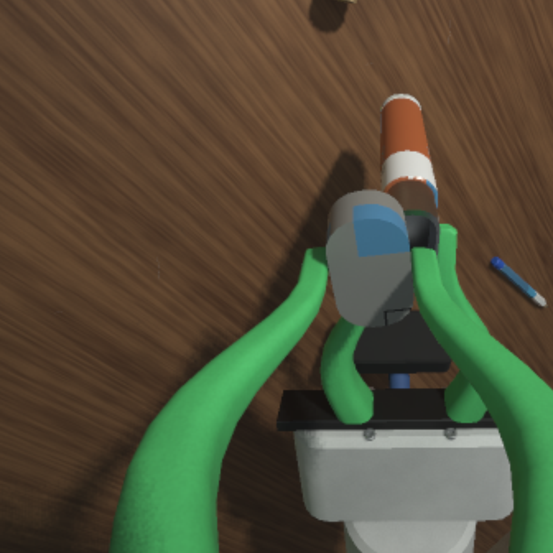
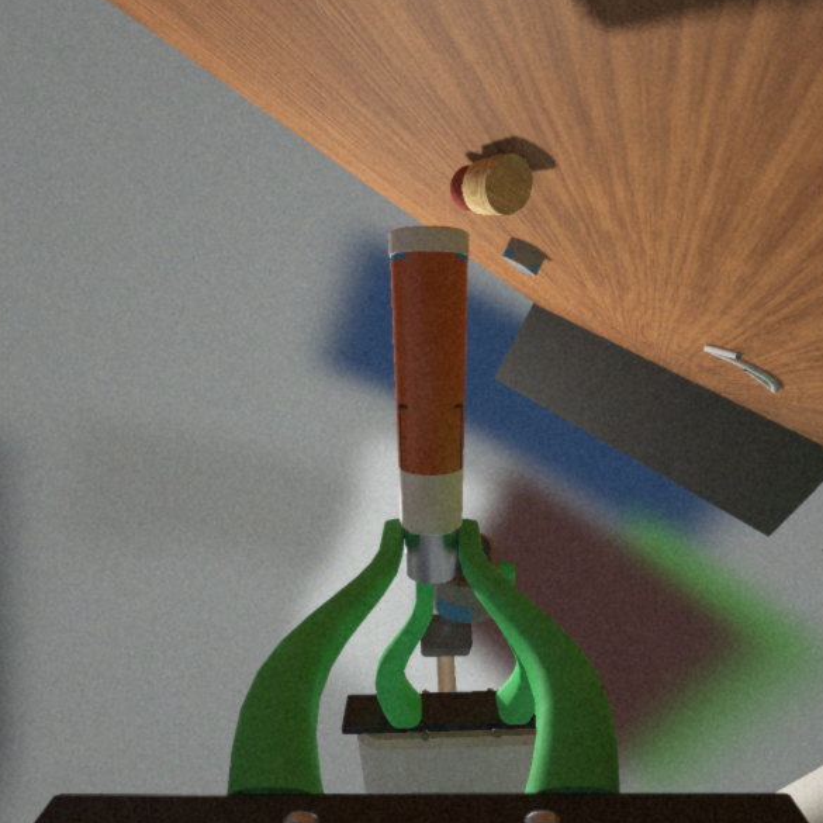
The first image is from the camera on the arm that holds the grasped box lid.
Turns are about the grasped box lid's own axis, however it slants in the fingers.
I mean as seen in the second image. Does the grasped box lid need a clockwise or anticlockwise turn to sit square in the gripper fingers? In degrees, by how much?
anticlockwise, 6°

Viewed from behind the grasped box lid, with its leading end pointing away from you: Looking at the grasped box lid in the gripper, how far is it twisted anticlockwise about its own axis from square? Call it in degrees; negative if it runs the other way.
6

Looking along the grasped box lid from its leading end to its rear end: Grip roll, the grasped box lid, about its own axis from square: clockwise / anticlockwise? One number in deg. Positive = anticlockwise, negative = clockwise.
-6

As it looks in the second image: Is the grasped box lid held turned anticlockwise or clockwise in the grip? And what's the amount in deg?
clockwise, 6°
